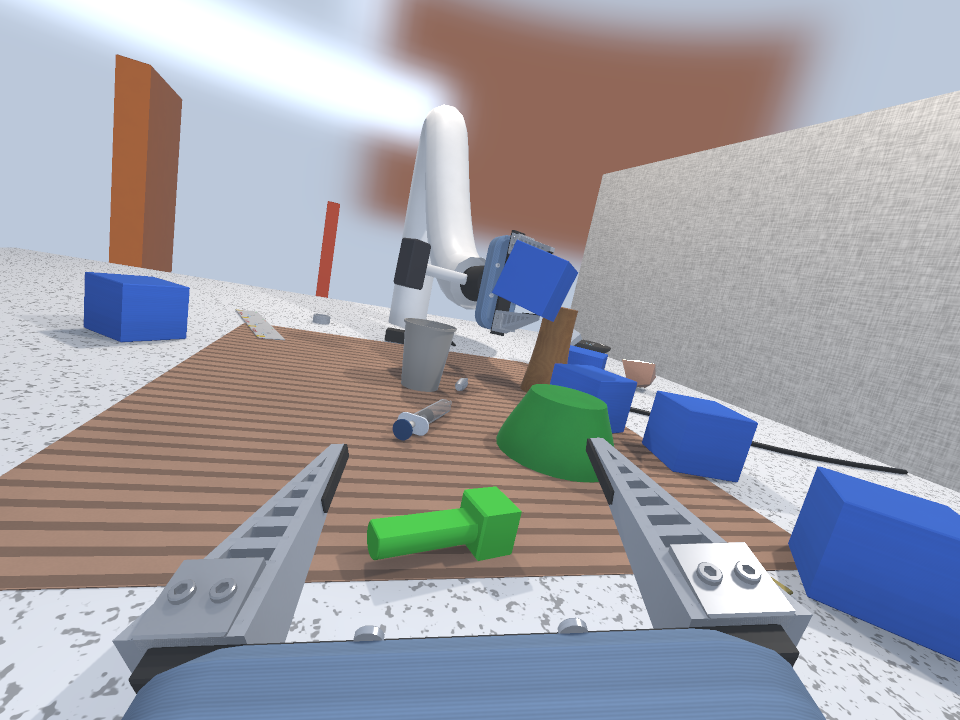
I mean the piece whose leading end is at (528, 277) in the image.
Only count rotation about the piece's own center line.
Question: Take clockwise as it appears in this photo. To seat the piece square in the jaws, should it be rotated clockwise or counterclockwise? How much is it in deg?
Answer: Counterclockwise, 15°
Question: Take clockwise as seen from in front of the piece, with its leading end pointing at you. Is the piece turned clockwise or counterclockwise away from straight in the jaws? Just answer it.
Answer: Clockwise
